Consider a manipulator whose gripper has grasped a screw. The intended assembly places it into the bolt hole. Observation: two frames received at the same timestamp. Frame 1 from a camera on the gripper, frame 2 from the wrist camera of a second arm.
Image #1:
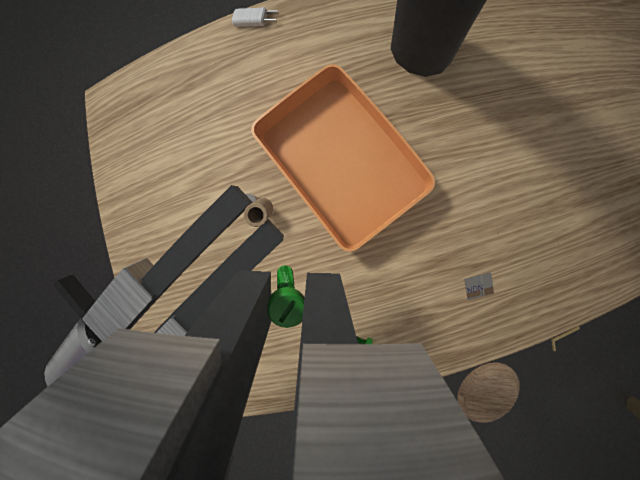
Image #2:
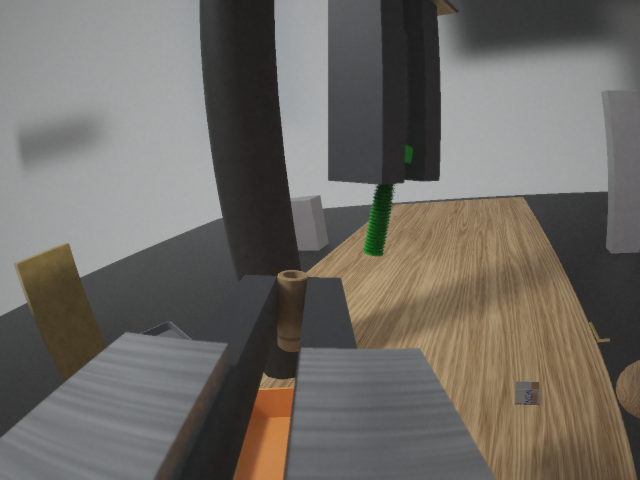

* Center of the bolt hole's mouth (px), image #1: (255, 215)
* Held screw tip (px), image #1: (285, 272)
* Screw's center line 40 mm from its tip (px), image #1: (287, 310)
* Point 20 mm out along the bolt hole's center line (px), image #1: (249, 220)
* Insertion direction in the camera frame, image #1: [-0.05, -0.20, 0.98]
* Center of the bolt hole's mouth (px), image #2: (293, 274)
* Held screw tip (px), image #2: (372, 253)
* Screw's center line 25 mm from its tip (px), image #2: (385, 187)
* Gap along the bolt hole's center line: 12.3 mm
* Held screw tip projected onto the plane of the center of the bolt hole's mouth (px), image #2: (369, 284)
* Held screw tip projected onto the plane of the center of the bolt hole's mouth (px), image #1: (286, 265)

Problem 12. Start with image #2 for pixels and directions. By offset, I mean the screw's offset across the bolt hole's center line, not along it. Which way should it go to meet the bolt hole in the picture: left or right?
Left

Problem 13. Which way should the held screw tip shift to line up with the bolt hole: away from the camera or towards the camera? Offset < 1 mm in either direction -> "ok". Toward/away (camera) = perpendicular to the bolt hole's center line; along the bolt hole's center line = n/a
Away

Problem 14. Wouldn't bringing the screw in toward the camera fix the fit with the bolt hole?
No

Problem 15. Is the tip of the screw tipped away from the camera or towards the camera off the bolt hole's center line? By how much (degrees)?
0°

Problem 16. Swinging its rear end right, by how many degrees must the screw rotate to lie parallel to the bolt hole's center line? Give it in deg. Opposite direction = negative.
-6

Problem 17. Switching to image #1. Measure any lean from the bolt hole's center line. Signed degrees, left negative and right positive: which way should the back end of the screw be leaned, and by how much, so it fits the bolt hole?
-4°

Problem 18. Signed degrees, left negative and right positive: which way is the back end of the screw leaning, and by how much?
+4°
